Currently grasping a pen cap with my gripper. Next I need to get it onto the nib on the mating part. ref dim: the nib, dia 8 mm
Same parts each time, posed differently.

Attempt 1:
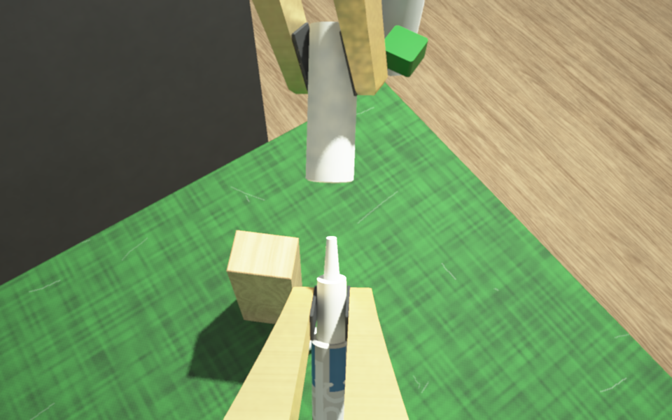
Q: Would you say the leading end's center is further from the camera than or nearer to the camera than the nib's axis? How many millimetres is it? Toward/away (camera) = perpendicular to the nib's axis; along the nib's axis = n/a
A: 3.4 mm further
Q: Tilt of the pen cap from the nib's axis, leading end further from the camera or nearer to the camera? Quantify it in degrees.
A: 3.4° nearer
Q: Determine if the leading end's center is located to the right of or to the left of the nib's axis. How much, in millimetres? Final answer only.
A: 0.4 mm left
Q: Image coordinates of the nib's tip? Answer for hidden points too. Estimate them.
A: [331, 237]
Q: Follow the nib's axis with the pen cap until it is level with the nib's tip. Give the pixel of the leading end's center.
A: [329, 234]

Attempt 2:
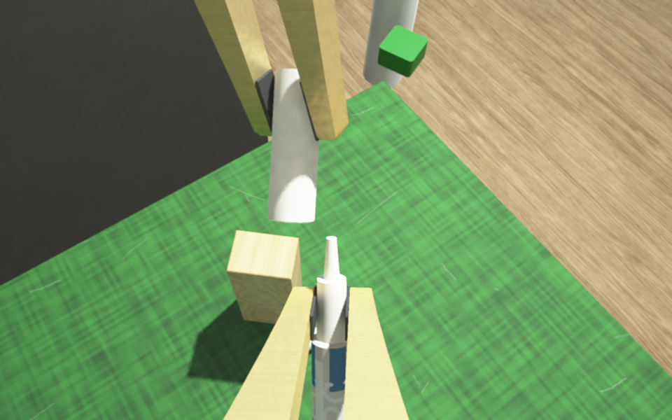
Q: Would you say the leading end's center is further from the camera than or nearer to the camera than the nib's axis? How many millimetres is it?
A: 4.8 mm further
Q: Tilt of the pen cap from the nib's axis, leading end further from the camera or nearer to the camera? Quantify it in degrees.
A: 7.2° nearer
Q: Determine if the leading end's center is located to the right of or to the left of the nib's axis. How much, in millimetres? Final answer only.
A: 10.0 mm left
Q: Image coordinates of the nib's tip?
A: [331, 237]
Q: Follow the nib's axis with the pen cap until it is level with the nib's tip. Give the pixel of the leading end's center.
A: [291, 233]
